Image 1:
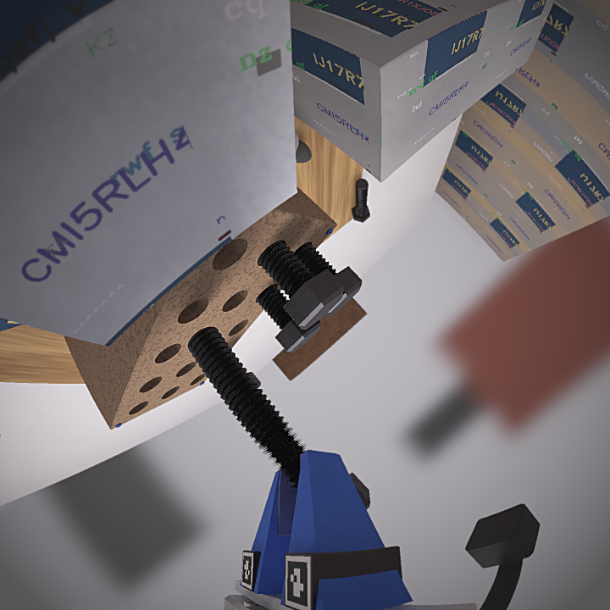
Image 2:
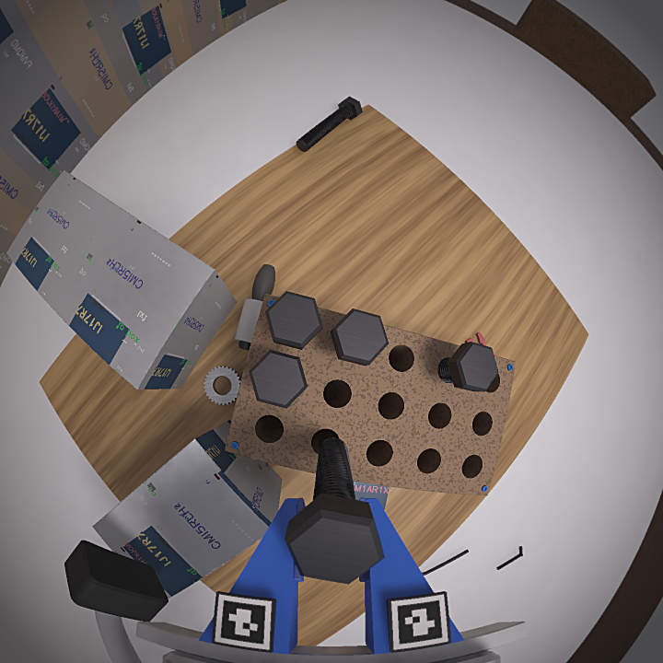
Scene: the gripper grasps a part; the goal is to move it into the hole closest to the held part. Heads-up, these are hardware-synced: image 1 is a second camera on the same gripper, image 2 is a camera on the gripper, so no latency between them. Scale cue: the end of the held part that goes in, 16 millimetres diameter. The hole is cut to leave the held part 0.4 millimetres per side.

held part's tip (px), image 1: [202, 338]
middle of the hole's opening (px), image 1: [193, 311]
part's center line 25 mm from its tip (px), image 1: [234, 383]
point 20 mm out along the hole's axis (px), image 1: [219, 346]
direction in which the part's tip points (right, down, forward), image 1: [-0.64, -0.69, 0.34]
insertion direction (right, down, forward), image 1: [-0.65, -0.73, 0.19]
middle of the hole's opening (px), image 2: [325, 442]
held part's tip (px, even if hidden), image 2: [333, 450]
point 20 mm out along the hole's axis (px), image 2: [329, 449]
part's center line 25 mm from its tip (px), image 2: [333, 466]
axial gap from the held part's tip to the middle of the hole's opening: 11.9 mm
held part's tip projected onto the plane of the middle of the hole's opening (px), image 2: [331, 446]
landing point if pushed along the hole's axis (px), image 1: [187, 317]

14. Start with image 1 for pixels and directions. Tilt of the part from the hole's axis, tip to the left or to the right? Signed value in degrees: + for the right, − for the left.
2

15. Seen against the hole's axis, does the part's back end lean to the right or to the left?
left

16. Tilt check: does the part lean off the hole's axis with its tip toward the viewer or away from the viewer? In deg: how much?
9° away

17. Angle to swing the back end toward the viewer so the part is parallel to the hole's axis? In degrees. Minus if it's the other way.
-9

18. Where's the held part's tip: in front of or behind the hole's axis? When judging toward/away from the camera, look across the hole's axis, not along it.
behind

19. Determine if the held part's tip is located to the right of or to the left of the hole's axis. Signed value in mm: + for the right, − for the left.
-3.7

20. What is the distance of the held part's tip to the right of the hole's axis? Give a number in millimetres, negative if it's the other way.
-3.7
